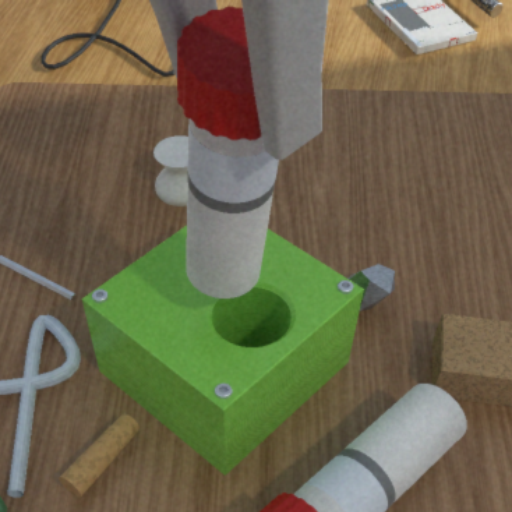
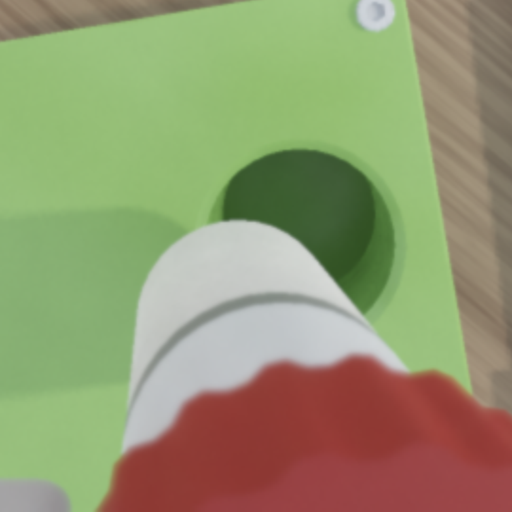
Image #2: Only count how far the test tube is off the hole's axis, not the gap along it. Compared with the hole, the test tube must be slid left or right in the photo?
Right

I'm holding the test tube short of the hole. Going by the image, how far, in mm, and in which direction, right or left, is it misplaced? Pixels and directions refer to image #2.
9.3 mm, left

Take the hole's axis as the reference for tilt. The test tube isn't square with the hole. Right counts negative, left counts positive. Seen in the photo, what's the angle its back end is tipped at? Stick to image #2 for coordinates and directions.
-8°

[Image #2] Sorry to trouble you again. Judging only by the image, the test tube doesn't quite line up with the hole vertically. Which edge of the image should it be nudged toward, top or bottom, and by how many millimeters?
Top, 6.9 mm
